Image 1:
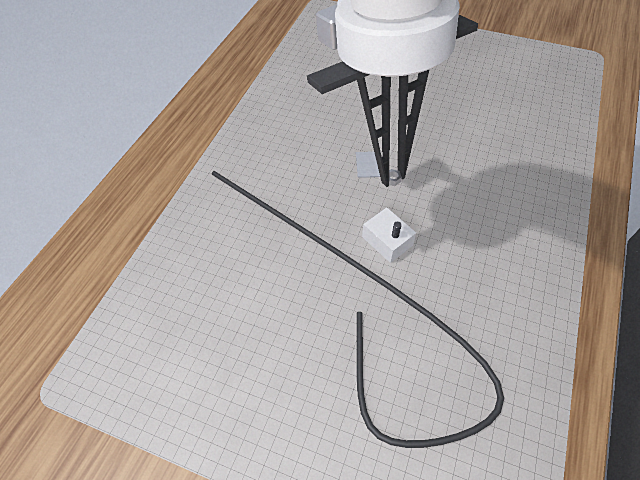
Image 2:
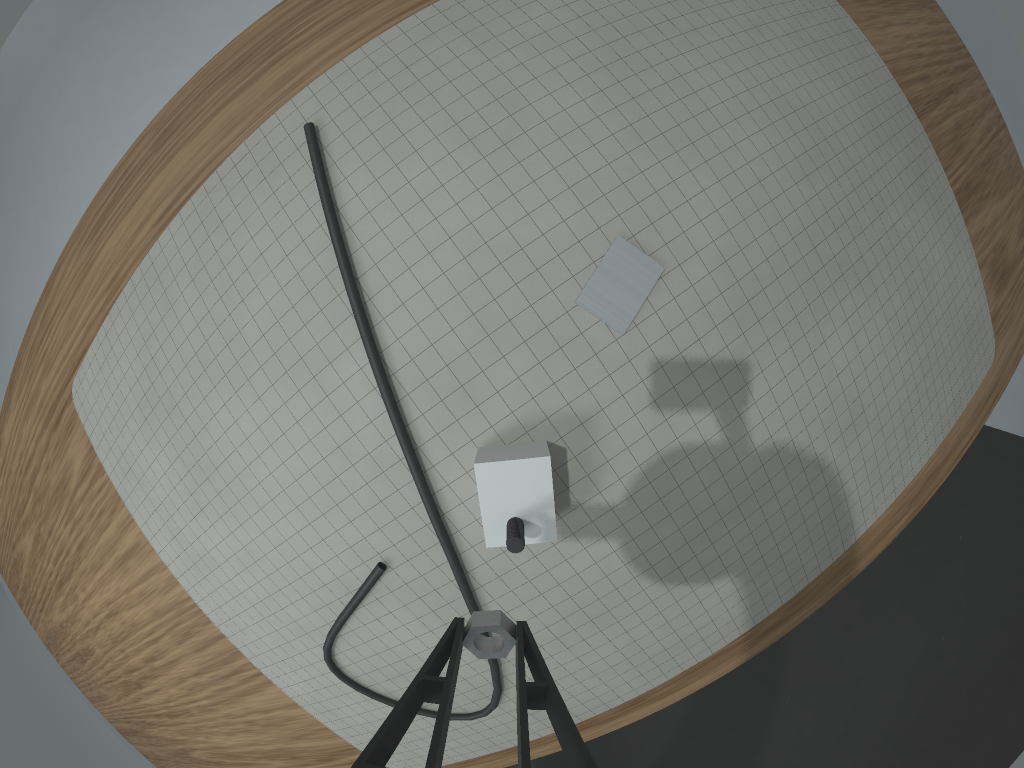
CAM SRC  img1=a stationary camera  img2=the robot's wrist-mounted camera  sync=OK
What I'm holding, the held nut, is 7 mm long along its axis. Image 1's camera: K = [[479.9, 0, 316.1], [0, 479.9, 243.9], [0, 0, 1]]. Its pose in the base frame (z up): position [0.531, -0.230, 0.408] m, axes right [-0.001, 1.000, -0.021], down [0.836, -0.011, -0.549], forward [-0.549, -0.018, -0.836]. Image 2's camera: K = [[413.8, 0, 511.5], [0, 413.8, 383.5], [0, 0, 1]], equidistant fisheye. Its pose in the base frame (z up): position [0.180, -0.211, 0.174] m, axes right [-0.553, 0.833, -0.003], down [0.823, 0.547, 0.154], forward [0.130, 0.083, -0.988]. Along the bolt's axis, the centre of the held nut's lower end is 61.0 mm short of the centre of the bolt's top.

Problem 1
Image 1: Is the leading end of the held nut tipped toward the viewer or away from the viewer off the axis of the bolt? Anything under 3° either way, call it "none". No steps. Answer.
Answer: none
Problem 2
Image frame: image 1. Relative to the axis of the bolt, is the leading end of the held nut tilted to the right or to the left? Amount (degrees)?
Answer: 0°
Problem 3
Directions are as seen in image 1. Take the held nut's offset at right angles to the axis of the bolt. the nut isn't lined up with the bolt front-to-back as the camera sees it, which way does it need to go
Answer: forward, toward the camera
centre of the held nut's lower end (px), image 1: [392, 180]
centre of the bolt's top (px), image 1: [397, 224]
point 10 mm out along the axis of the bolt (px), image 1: [398, 218]
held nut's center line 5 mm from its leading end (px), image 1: [393, 176]
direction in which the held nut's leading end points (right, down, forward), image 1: [0.02, 0.55, 0.83]
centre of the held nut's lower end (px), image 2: [490, 626]
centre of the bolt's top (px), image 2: [515, 546]
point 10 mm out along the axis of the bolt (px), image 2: [515, 558]
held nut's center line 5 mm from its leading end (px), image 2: [489, 638]
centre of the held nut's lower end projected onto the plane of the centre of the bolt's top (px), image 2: [497, 526]
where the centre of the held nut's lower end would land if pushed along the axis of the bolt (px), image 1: [385, 221]
